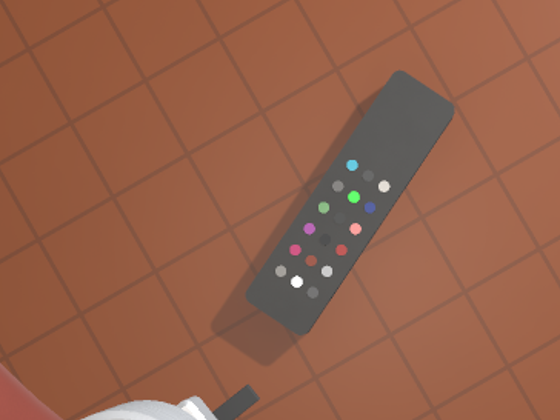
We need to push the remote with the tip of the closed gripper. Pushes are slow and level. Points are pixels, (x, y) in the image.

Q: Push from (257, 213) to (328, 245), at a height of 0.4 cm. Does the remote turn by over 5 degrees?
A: Yes
